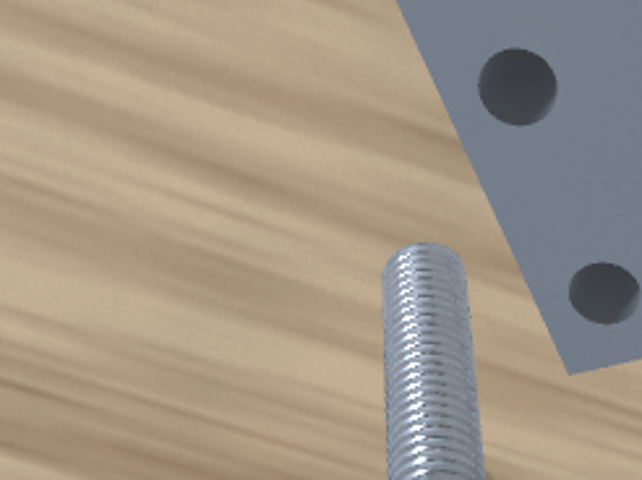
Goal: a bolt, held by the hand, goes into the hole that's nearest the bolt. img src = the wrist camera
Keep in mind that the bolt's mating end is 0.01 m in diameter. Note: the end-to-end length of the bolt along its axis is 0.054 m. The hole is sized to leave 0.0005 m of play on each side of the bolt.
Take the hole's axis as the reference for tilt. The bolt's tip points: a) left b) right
a
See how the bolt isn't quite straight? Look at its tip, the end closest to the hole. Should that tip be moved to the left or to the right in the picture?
Right
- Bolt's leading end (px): (423, 276)
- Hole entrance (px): (517, 88)
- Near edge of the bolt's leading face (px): (437, 242)
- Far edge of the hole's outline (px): (502, 122)
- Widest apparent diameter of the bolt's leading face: 83 px
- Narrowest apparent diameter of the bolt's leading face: 70 px
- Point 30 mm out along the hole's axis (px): (466, 206)
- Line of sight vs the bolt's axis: 35.5°
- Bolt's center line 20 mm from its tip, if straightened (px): (376, 384)
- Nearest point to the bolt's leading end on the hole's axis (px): (434, 280)
